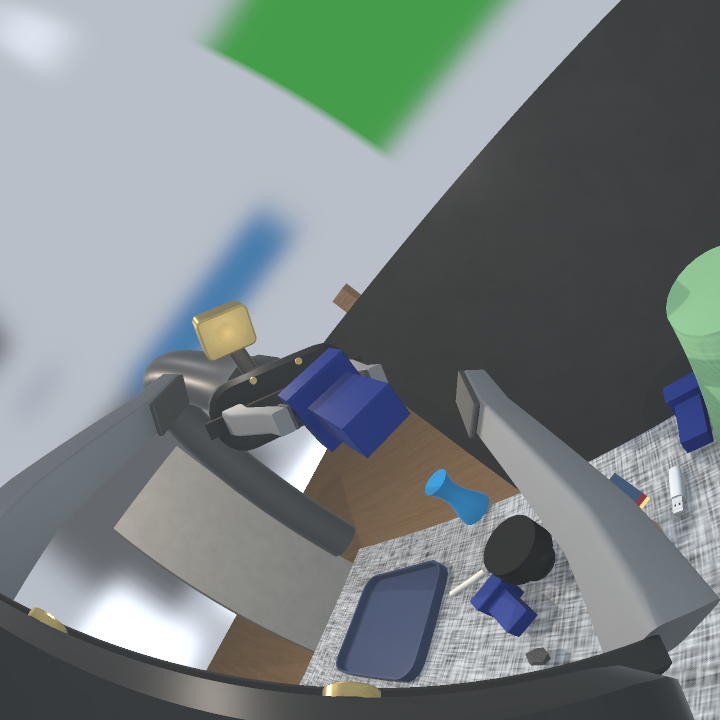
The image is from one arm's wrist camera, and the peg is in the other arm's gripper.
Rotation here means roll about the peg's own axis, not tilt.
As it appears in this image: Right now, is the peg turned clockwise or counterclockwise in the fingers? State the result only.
Counterclockwise
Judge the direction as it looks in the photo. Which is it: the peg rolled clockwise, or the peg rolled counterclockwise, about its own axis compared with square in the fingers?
Counterclockwise
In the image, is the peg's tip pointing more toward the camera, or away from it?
Toward
